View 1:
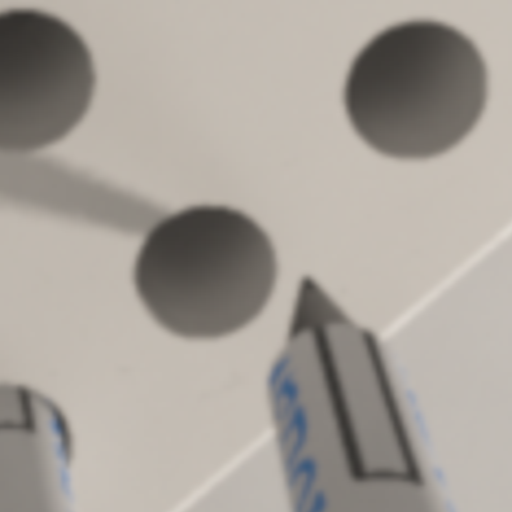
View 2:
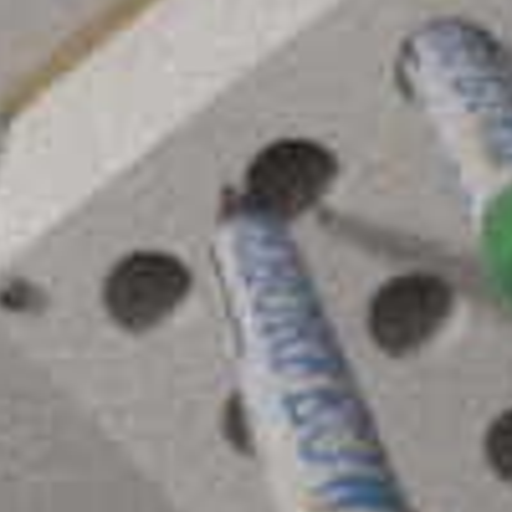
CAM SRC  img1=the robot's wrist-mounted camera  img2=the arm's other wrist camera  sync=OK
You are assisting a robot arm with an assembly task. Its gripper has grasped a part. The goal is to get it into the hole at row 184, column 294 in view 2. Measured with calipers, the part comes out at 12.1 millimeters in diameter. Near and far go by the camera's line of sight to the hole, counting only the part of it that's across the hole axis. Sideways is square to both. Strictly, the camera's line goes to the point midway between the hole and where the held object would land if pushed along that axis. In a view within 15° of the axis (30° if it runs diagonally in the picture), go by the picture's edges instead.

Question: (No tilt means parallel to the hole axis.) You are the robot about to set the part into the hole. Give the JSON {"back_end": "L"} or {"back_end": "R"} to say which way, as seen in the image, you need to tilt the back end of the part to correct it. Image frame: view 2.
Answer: {"back_end": "L"}

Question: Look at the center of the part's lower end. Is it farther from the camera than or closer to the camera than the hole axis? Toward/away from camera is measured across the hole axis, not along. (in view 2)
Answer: Closer

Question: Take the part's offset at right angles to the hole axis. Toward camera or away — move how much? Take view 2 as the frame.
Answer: 2 mm away from the camera.

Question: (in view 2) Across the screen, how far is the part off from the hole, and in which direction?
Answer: 10 mm to the left

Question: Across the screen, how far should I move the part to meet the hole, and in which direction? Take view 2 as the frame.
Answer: 10 mm to the right
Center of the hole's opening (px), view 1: (205, 272)
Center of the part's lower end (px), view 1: (306, 281)
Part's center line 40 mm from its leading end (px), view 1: (363, 486)
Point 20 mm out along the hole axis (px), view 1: (244, 359)
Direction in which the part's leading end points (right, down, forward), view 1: [0.04, -0.25, 0.97]
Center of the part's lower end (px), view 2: (226, 185)
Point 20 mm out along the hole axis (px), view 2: (306, 248)
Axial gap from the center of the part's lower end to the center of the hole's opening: 2 mm
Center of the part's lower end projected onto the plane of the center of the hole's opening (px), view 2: (226, 179)
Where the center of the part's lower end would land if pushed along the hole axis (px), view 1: (301, 273)

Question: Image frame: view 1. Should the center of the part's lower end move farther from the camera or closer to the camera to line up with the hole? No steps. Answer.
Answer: Closer

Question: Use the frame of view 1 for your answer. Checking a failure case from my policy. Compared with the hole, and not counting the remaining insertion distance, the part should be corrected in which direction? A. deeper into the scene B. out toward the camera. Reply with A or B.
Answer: B
